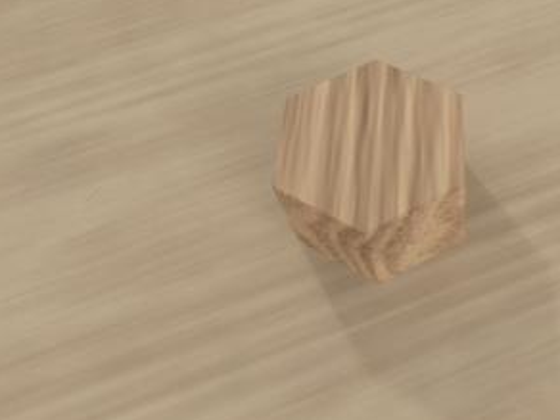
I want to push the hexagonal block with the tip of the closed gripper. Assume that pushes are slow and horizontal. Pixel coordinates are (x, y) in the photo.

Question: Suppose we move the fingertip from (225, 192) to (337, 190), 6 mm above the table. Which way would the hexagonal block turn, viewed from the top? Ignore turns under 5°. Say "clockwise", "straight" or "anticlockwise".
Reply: straight
